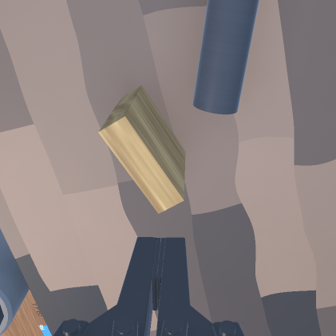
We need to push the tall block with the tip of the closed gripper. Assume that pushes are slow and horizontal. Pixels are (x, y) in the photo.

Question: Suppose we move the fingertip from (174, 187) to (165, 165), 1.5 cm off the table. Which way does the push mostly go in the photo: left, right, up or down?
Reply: up

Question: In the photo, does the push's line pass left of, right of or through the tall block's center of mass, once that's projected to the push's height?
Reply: Through it

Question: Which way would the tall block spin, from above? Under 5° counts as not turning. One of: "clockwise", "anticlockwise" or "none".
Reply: none
